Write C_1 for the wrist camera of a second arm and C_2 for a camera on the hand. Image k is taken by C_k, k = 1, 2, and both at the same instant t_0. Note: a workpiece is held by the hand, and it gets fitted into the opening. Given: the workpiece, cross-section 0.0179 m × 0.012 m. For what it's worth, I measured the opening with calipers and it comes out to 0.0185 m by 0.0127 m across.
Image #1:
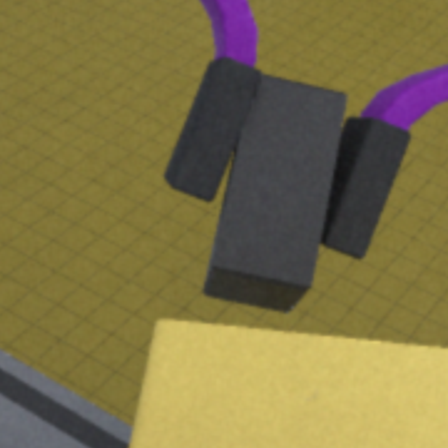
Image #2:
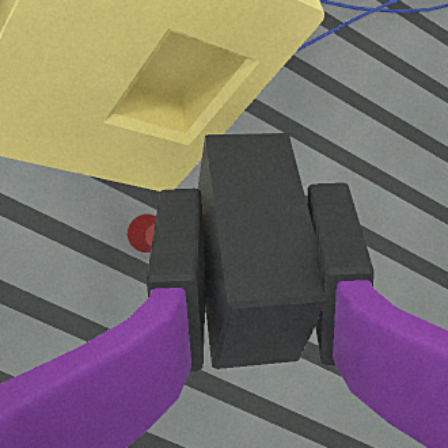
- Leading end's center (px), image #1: [253, 294]
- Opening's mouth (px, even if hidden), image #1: [318, 372]
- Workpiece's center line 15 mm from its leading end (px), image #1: [276, 180]
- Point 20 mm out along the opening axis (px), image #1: [344, 209]
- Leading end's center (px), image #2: [238, 170]
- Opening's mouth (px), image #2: [179, 92]
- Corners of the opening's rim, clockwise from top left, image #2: [172, 37], [248, 64], [186, 139], [114, 119]
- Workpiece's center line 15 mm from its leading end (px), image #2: [254, 259]
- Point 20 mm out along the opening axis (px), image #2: [194, 205]
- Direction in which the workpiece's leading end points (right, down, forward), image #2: [-0.15, -0.70, 0.70]
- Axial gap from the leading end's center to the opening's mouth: 9.2 mm
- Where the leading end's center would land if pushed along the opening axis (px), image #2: [229, 123]
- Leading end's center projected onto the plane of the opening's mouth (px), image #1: [239, 367]

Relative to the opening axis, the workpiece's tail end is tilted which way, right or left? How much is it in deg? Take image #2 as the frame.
1 deg left

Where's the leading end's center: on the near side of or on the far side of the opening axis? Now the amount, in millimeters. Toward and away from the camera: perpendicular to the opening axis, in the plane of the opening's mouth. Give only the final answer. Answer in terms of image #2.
9.2 mm to the far side

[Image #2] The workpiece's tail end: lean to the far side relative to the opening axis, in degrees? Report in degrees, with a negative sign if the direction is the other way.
-1

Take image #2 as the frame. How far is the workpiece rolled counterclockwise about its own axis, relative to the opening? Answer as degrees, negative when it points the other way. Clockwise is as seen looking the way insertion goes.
+25

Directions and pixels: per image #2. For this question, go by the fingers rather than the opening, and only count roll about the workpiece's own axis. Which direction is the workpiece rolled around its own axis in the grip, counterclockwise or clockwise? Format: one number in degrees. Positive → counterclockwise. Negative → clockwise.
-9

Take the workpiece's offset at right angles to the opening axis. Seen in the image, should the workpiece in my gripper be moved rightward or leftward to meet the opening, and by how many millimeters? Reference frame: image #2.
Leftward, 6.9 mm

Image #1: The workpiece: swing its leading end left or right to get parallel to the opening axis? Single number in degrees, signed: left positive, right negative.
-1
